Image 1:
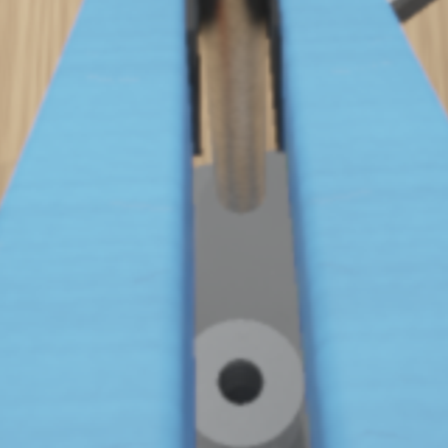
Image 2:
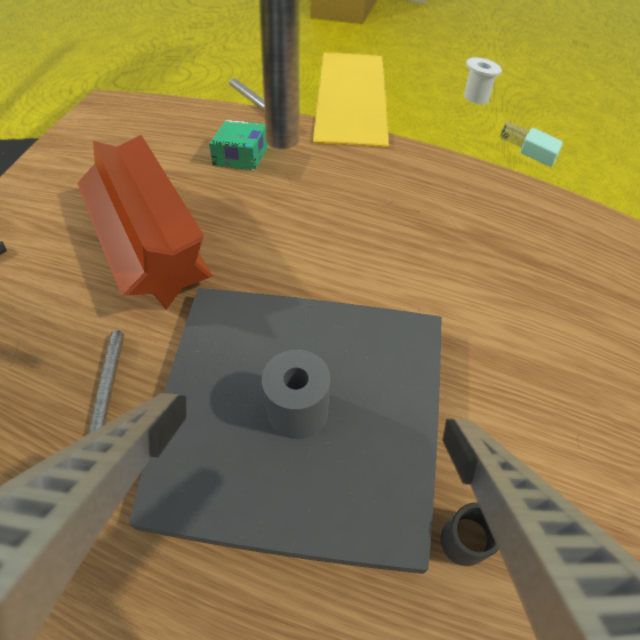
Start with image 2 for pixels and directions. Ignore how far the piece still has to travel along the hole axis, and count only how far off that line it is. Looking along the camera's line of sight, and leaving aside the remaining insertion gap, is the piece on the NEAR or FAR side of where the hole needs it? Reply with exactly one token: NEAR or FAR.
NEAR
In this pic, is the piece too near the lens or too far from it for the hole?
Too near
